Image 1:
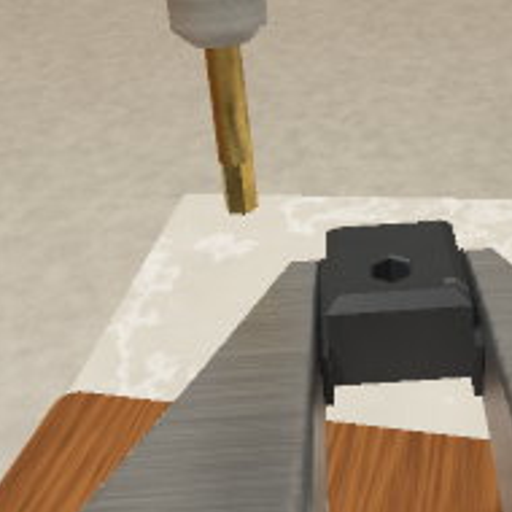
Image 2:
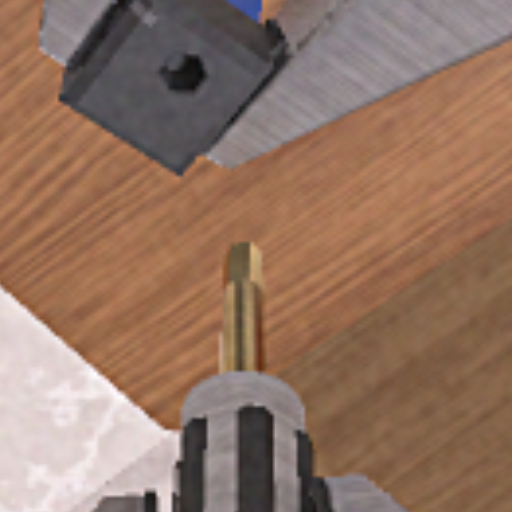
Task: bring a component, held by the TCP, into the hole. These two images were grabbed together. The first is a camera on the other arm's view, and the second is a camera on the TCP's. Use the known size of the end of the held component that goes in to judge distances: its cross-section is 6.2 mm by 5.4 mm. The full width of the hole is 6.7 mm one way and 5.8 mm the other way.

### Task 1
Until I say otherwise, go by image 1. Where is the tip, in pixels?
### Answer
(242, 208)
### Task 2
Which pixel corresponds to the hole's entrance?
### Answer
(390, 268)
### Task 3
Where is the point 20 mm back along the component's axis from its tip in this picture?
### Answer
(229, 105)
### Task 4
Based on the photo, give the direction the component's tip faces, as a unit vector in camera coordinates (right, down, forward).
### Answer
[0.07, 0.94, 0.32]
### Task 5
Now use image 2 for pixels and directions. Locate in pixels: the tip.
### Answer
(243, 254)
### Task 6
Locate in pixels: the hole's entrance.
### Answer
(183, 74)
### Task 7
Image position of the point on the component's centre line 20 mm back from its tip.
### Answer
(243, 340)
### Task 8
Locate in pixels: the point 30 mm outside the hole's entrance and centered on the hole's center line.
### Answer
(186, 179)
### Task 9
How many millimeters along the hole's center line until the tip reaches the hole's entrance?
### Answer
1 mm
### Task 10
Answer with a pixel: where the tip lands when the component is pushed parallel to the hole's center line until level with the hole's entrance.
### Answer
(242, 249)
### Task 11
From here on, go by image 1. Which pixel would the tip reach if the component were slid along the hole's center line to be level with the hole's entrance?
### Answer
(242, 215)
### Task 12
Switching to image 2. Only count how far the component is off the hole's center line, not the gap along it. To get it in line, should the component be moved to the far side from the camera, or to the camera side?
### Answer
To the camera side, 31 mm.
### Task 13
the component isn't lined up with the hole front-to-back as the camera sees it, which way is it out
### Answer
back, away from the camera
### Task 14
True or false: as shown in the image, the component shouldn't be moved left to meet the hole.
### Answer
False
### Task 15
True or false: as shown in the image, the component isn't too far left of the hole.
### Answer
True
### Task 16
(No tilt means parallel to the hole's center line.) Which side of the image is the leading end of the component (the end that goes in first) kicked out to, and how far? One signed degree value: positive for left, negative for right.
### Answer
-3°
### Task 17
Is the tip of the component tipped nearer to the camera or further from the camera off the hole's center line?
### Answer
Nearer
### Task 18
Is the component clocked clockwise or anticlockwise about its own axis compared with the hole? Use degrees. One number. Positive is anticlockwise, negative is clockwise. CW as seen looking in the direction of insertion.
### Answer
20
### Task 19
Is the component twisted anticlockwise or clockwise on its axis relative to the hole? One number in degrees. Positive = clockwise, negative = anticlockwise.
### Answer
-20
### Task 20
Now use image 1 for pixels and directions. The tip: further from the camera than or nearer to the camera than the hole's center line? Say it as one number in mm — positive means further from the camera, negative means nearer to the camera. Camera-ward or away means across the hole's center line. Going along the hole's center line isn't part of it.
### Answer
21
